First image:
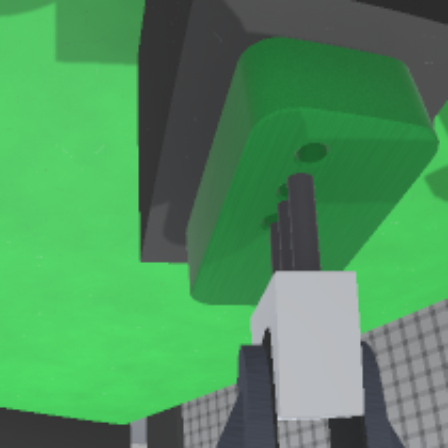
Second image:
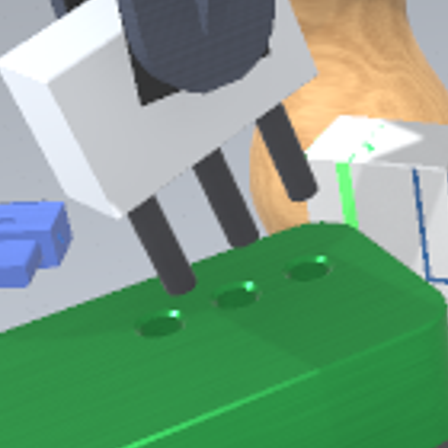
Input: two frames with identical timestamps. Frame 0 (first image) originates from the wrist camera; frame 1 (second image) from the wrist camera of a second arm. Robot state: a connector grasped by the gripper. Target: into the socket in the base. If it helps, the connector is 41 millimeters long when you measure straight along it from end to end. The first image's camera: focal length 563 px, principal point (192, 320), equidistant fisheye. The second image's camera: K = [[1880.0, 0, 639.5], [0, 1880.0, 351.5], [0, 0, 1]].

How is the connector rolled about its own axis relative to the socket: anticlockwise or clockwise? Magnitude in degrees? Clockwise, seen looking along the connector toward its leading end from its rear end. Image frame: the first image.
anticlockwise, 10 degrees

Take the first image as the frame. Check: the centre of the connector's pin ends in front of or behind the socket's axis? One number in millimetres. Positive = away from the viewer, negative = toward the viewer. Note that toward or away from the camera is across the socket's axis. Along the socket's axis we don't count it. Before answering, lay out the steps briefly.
The first image: leading end at (289, 204), socket at (293, 191)
The second image: leading end at (244, 238), socket at (235, 295)
Let g be the gap along the axis, d the offset away from the first image's camera, and s the offset to the right in the first image
s ≈ -1.3 mm
In the first image it looks 2.2 mm out along the axis: 0.82 g + 0.57 d = 2.2
In the second image it looks 8.0 mm out along the axis: 0.87 g - 0.35 d - 0.35 s = 8.0
Solving: g = 6.5 mm, d = -5.5 mm
Answer: -5.5

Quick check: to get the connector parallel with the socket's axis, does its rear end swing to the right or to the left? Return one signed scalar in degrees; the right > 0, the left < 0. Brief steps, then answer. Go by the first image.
Leading end at (289, 204)
30 mm back along its center line: (297, 357)
If it were straight, that would be at (313, 347)
The difference has a component of 17.5 px to the left
At about 5.59 px/mm, that's 17.5 / 5.59 = 3.1 mm
Its rear end leans asin(3.1 / 30) = 6° that way, so its leading end points to the right
Answer: +6

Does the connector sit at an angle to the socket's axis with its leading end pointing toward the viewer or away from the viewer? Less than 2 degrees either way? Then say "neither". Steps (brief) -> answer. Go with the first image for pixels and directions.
If it were straight, the connector would be seen about 56° from end-on
It's seen about 68° from end-on
Its rear end leans 68 - 56 = 12° away from the viewer, so its leading end points toward the viewer
Answer: toward

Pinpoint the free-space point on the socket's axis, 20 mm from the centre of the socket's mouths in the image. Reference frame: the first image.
(309, 275)

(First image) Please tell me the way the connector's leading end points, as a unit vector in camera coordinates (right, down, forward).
[-0.01, -0.98, 0.19]

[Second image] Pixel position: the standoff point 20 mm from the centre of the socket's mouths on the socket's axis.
(212, 174)

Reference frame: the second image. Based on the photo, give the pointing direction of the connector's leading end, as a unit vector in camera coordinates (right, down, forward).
[0.24, 0.74, 0.63]

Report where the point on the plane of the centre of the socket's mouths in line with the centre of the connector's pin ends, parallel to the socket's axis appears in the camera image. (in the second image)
(251, 276)

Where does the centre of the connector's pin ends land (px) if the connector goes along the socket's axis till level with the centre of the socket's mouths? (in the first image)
(284, 178)

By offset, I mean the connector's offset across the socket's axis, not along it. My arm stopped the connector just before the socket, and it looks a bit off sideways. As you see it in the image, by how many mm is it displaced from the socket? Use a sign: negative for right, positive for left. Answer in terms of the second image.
-2.8 mm

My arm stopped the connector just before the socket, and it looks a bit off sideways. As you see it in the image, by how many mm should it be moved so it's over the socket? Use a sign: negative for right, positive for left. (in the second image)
+2.8 mm
